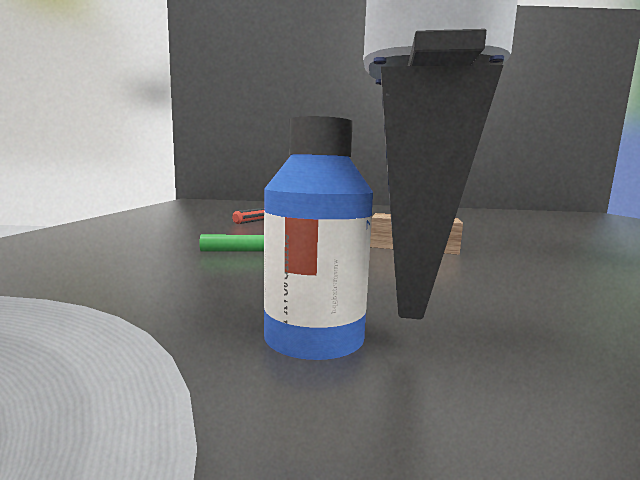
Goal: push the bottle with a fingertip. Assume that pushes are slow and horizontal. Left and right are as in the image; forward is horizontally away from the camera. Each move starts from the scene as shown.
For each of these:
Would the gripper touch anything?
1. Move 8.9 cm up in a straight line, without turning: No
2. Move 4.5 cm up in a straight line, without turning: No
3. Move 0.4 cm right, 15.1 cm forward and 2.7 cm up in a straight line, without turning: No
